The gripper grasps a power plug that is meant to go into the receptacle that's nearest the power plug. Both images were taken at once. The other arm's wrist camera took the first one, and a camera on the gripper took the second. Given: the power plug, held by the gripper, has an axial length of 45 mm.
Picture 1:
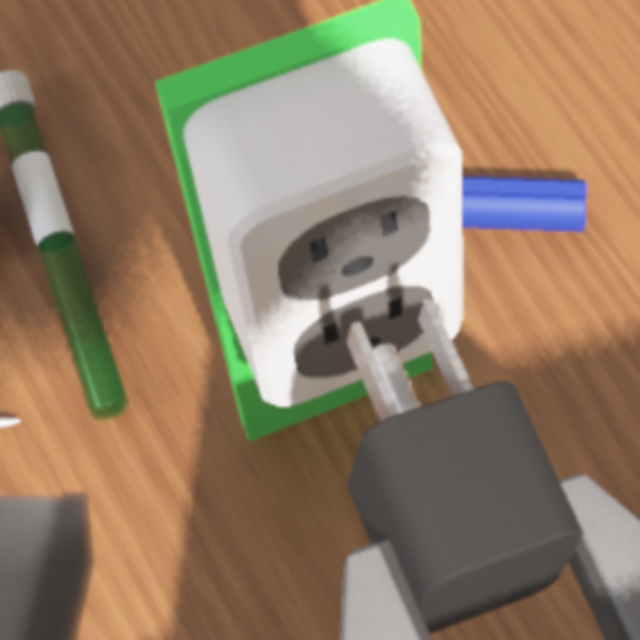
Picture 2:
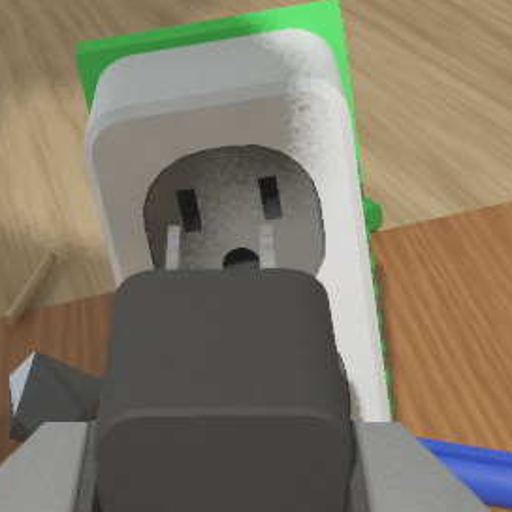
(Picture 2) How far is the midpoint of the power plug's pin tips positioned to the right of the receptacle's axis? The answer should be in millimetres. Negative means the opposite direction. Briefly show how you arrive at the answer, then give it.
Leading end at [220, 273], receptacle at [235, 232]
Gap along the axis ≈ 17.8 mm
Pushed straight in, it lands at [219, 213]
Its miss has a component of 15.3 px left
Scale that way ≈ 6.39 px/mm
Offset = 15.3 / 6.39 = 2.4 mm
Answer: -2.4
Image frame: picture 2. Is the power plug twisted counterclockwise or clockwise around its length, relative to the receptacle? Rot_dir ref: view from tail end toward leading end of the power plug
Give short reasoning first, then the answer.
Across its leading end, its midline runs from [169, 274] to [270, 273]
Matched to the receptacle, that would run from [170, 281] to [269, 266]
So it's rolled about 10° clockwise
Answer: clockwise
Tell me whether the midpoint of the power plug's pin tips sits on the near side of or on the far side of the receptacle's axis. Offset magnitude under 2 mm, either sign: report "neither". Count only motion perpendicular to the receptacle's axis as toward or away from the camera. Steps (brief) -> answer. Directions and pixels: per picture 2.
Picture 2: leading end at [220, 273], receptacle at [235, 232]
Picture 1: leading end at [384, 333], receptacle at [355, 250]
Let g be the gap along the axis, d the offset away from picture 2's camera, and s the offset to the right in picture 2
s ≈ -2.4 mm
In picture 2 it looks 5.8 mm out along the axis: 0.5 g + 0.87 d + 0.01 s = 5.8
In picture 1 it looks 14.2 mm out along the axis: 0.9 g + 0.42 d + 0.13 s = 14.2
Solving: g = 17.8 mm, d = -3.5 mm
Answer: near side
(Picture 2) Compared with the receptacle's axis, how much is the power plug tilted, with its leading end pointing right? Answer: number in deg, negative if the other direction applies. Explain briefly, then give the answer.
Leading end at [220, 273]
30 mm back along its center line: [221, 414]
If it were straight, that would be at [220, 408]
The difference has a component of 1.1 px right
At about 8.49 px/mm, that's 1.1 / 8.49 = 0.1 mm
Its tail end leans asin(0.1 / 30) = 0° that way
Answer: 0
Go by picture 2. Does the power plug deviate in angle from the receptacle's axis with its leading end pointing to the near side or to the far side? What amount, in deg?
near side, 2°
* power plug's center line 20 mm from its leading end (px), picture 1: [431, 440]
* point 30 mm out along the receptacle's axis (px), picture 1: [423, 402]
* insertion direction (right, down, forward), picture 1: [-0.39, -0.78, 0.50]
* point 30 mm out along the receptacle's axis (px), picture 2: [238, 344]
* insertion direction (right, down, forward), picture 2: [0.00, -0.46, 0.89]
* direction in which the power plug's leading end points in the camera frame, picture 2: [-0.01, -0.49, 0.87]
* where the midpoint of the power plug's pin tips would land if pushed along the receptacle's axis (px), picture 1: [344, 243]
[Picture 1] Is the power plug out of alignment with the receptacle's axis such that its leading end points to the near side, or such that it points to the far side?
near side
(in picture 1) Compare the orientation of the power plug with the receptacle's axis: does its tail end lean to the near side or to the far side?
far side
